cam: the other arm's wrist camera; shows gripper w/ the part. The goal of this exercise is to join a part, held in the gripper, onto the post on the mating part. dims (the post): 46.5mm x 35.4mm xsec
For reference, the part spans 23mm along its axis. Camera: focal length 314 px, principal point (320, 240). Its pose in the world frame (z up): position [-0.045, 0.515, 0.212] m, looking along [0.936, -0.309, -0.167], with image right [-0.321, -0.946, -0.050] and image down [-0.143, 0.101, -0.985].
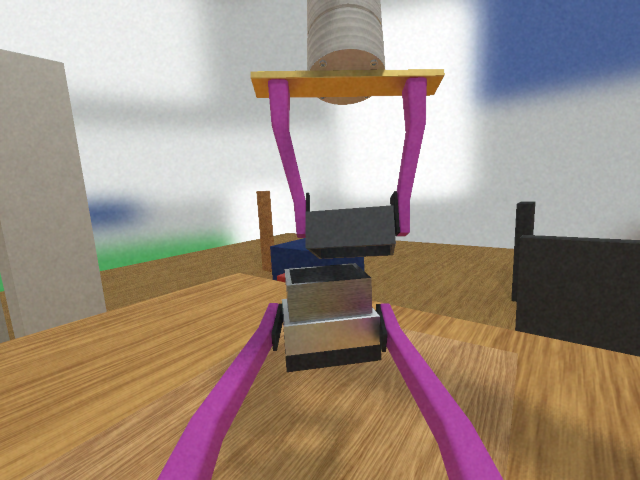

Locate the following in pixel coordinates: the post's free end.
(324, 273)

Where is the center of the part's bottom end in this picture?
(352, 252)

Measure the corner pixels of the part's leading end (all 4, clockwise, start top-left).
(305, 248), (395, 244), (393, 255), (318, 258)

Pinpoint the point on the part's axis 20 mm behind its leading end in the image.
(351, 221)

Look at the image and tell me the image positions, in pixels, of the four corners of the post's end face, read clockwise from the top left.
(284, 269), (355, 263), (371, 277), (286, 285)

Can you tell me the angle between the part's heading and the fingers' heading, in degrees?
0°

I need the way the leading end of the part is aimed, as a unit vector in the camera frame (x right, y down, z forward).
[0.02, 0.98, -0.21]

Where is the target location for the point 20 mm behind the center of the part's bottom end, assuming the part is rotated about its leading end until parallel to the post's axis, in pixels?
(351, 220)

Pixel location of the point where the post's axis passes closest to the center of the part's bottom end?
(324, 258)

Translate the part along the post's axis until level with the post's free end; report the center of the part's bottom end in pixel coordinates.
(353, 266)

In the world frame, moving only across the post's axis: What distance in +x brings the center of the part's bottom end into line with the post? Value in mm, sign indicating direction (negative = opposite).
-7

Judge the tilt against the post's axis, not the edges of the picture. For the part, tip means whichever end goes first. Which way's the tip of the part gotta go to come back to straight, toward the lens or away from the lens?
Away

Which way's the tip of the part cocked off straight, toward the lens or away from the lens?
Toward

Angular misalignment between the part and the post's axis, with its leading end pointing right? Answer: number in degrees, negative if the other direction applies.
-1

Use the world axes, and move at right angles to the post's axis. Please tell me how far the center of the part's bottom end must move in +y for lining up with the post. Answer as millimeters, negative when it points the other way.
22

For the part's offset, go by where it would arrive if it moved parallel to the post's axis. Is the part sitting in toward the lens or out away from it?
out

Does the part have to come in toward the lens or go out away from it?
in

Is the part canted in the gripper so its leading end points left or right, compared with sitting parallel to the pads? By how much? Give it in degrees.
0°

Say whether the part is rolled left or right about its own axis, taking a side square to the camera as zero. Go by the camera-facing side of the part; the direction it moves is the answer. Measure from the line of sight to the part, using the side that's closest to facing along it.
Left

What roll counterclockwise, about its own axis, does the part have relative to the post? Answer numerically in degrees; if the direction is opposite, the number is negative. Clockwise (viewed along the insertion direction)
-18

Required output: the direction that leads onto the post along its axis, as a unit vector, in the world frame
[0.00, 0.00, -1.00]

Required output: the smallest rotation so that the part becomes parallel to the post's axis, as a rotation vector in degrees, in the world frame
[-9, -20, 0]

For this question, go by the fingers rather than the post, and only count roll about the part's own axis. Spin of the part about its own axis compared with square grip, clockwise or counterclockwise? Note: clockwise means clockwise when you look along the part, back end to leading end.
Clockwise
